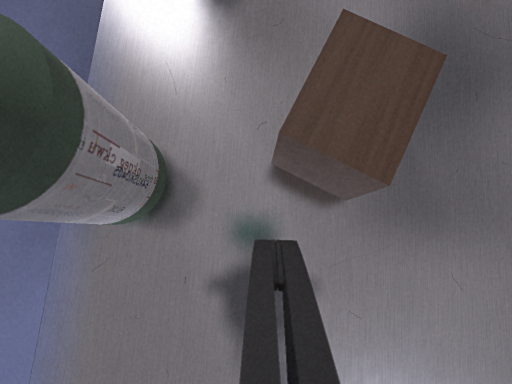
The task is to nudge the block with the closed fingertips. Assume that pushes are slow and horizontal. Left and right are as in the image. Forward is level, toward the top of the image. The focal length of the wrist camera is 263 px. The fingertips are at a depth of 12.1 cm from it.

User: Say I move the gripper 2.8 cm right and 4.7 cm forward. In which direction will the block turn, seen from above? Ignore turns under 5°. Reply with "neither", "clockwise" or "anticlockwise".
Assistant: neither

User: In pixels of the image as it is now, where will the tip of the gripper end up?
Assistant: (331, 144)

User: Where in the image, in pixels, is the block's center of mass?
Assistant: (344, 118)

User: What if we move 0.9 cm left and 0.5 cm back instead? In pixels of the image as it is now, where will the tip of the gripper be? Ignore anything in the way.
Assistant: (254, 254)

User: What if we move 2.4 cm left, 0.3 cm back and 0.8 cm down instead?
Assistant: (225, 249)
